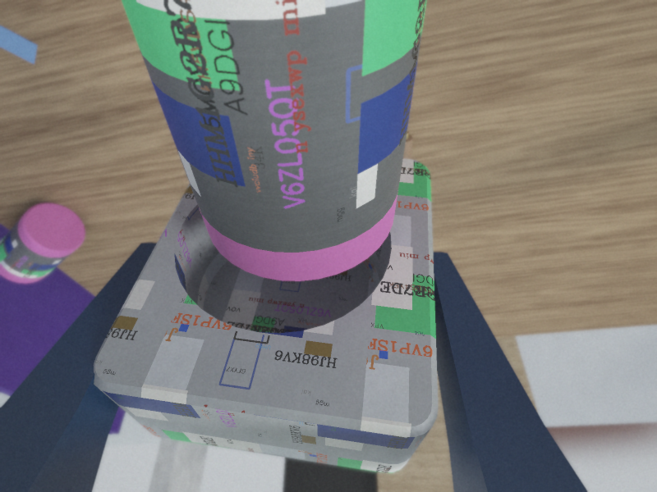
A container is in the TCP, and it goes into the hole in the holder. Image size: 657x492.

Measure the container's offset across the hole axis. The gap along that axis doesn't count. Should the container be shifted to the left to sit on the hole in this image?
Yes
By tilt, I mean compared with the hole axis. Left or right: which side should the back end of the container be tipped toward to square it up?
Right
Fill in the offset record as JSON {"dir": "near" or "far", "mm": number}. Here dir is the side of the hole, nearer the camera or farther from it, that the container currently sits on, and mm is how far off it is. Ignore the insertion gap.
{"dir": "far", "mm": 7.6}
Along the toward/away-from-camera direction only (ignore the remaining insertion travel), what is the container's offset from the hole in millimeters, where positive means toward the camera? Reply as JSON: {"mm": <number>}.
{"mm": -7.6}
